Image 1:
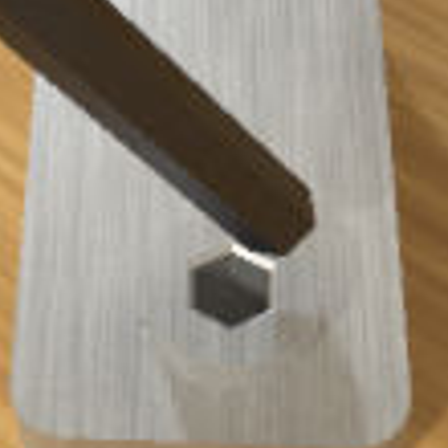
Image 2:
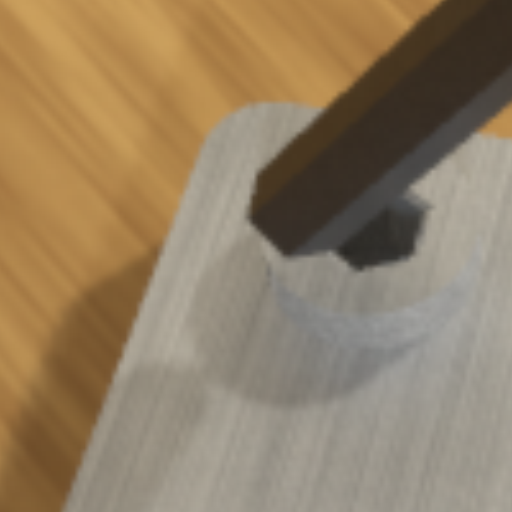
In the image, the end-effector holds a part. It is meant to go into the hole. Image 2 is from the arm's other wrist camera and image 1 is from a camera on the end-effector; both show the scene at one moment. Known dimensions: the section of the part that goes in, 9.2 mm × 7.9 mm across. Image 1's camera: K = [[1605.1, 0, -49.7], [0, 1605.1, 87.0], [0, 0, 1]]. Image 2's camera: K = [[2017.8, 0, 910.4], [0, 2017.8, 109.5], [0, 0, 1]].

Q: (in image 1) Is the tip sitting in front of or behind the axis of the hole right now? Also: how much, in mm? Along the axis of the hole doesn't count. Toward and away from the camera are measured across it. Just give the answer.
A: 4.5 mm behind

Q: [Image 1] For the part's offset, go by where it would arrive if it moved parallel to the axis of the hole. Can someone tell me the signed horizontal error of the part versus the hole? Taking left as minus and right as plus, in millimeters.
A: +4.9 mm

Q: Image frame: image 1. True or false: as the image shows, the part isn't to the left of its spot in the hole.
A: True

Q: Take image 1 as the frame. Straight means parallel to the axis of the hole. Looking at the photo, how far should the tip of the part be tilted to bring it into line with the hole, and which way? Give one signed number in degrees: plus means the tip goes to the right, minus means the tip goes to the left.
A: -31°

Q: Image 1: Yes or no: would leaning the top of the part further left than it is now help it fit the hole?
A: no
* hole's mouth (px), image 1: (231, 286)
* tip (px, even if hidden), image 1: (282, 222)
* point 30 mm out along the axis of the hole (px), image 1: (235, 122)
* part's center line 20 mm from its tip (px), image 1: (179, 131)
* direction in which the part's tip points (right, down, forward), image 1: [0.62, 0.50, 0.60]
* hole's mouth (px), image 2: (371, 222)
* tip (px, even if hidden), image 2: (292, 215)
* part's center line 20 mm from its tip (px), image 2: (405, 114)
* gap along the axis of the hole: 6.1 mm
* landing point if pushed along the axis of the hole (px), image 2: (299, 253)
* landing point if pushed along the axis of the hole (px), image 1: (280, 253)
